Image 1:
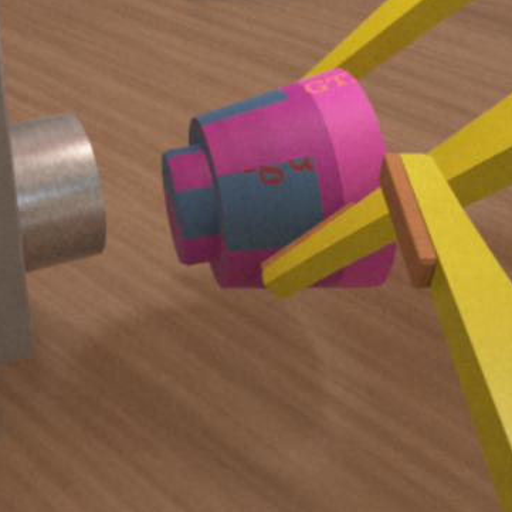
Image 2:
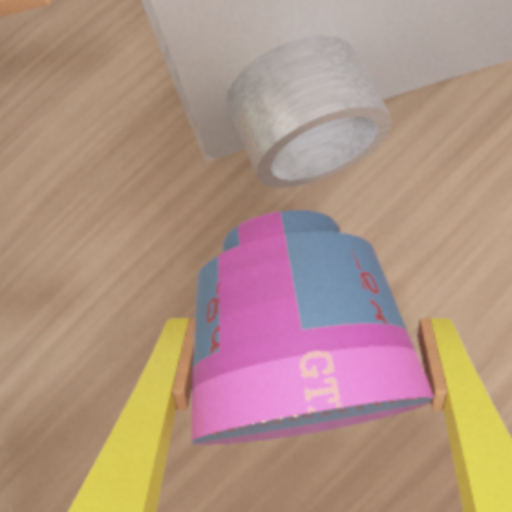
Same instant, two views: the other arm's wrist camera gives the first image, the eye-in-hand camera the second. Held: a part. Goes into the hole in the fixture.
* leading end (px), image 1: (172, 208)
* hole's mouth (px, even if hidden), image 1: (82, 183)
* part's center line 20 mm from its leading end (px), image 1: (273, 191)
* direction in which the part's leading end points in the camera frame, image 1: [-0.98, 0.16, -0.10]
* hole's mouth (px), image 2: (325, 149)
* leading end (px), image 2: (280, 235)
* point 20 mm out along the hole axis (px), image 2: (366, 238)
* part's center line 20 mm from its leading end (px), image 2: (298, 337)
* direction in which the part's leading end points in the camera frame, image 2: [-0.17, -0.95, 0.26]
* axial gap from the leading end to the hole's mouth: 13 mm
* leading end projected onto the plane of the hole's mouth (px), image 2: (255, 176)
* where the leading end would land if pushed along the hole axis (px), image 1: (106, 224)
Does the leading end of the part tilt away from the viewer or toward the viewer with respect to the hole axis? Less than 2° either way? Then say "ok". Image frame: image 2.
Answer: away
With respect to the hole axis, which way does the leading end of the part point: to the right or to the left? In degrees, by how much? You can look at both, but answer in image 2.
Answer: 11.4° right
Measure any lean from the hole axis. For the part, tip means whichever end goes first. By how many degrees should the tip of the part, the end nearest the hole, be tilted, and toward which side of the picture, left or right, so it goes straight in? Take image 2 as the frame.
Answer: 11.4° to the left
